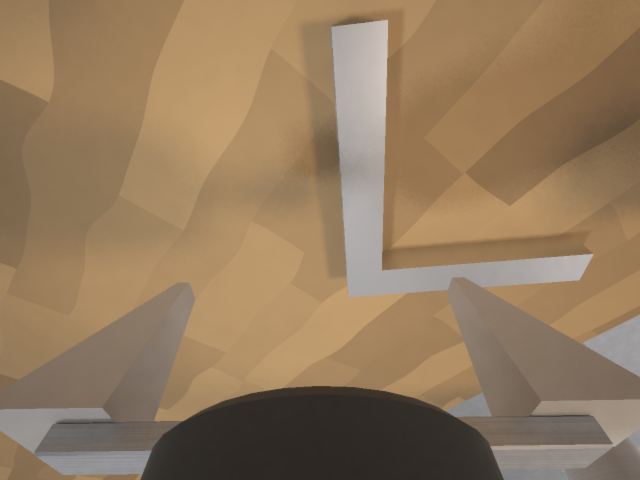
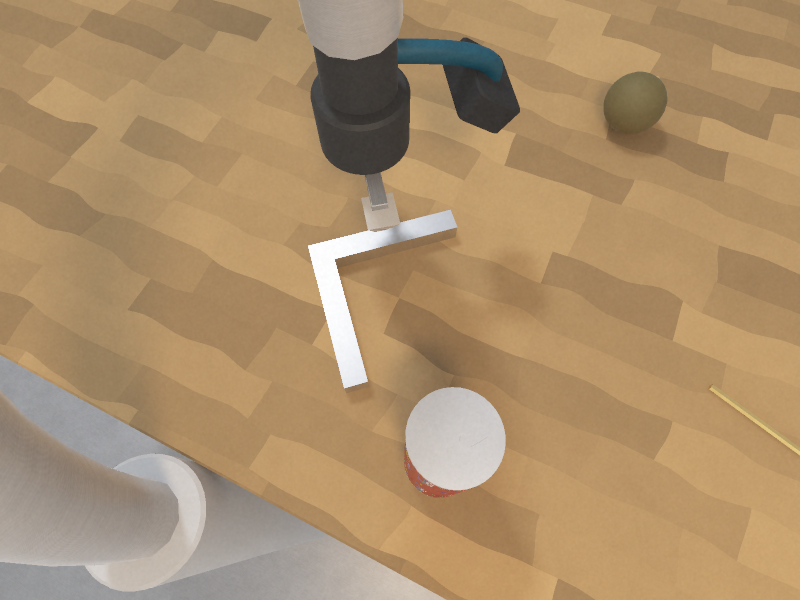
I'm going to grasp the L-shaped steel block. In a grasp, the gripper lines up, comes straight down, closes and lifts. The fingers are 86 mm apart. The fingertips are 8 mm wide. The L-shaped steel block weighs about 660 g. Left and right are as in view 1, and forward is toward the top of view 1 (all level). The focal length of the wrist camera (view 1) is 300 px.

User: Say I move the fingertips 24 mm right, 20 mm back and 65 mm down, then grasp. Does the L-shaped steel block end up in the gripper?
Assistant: Yes.

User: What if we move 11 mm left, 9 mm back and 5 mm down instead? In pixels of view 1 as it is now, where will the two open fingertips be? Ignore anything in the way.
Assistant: (173, 299) and (408, 294)

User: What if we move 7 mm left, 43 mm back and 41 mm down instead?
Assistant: (226, 293) and (388, 290)
